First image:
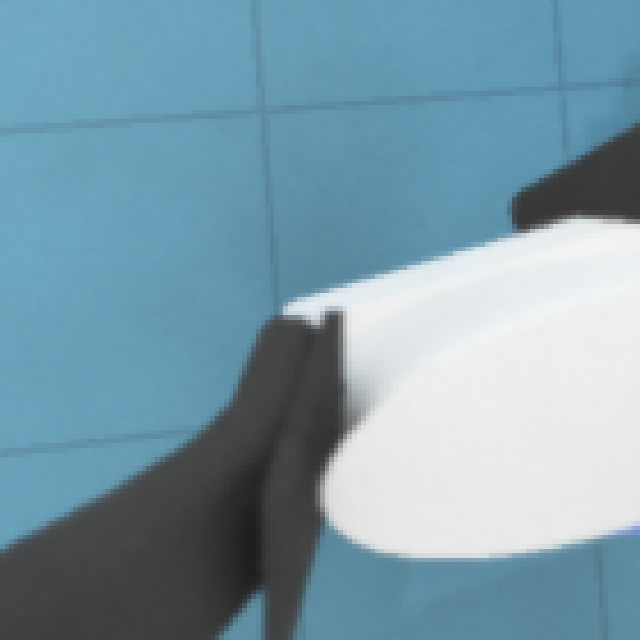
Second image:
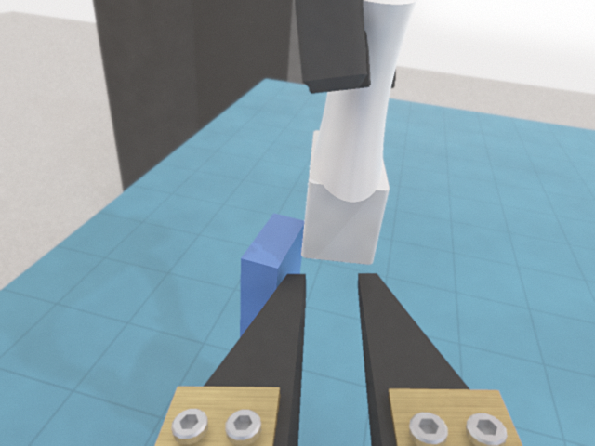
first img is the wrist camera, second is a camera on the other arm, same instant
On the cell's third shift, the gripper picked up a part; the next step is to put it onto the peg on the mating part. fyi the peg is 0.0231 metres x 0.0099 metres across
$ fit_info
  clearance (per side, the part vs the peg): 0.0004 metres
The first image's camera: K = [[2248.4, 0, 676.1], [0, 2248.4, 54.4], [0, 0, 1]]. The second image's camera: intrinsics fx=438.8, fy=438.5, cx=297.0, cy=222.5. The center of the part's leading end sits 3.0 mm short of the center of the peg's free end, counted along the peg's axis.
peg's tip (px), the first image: (535, 490)
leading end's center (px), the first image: (460, 347)
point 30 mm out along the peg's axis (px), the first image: (616, 540)
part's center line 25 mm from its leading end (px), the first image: (517, 371)
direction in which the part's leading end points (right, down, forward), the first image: [-0.29, 0.04, 0.96]
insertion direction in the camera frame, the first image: [-0.29, 0.04, 0.96]
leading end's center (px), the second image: (336, 226)
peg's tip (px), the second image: (275, 238)
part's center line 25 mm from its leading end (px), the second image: (349, 140)
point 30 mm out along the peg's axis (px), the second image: (282, 132)
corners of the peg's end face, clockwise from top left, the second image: (273, 213), (305, 221), (277, 268), (240, 258)
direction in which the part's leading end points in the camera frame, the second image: [-0.08, 0.83, 0.55]
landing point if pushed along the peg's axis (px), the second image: (335, 236)
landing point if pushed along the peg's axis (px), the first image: (454, 345)

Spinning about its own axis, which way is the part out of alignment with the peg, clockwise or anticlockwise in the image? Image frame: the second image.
It's out anticlockwise.

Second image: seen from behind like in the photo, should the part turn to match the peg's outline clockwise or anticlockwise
clockwise

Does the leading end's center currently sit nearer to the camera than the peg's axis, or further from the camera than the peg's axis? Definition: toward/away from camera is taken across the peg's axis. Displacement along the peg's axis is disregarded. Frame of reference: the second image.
further

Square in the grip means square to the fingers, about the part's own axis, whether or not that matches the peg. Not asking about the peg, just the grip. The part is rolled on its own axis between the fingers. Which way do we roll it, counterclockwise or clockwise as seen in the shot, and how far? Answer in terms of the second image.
Clockwise, 16°

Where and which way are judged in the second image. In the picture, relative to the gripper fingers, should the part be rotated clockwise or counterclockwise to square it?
It should be rotated clockwise.

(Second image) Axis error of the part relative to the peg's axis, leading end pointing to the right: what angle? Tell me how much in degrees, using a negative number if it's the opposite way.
0
